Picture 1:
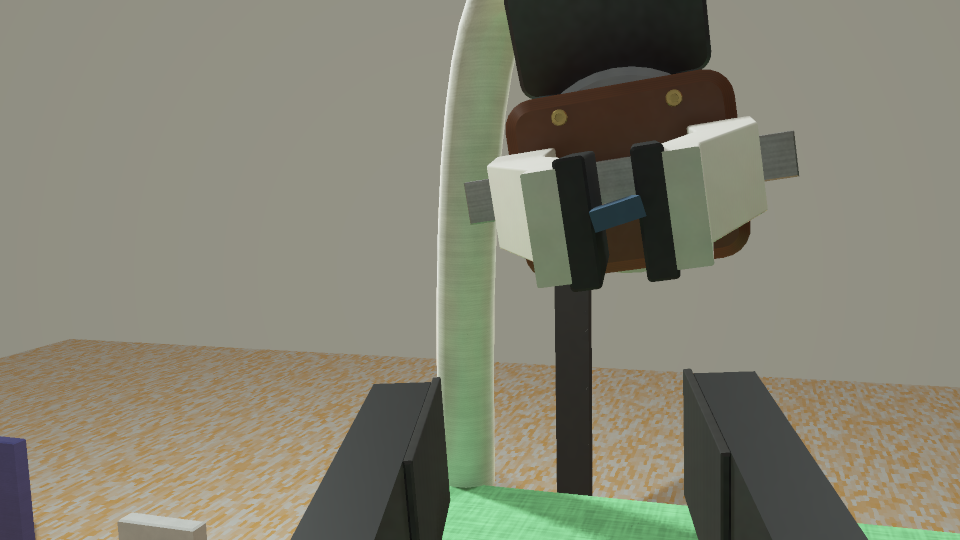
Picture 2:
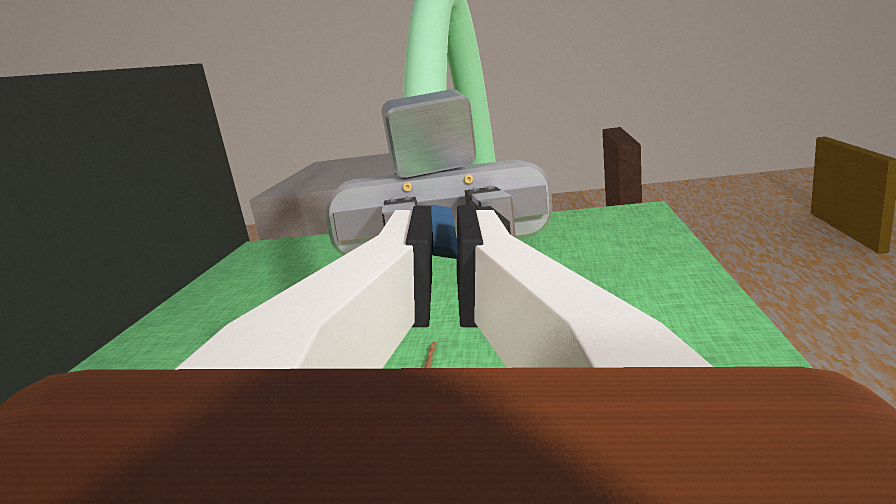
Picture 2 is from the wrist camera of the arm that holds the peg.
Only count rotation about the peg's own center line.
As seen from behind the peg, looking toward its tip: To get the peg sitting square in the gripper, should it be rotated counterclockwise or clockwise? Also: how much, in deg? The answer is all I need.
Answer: 10° counterclockwise

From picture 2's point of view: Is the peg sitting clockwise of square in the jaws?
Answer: yes
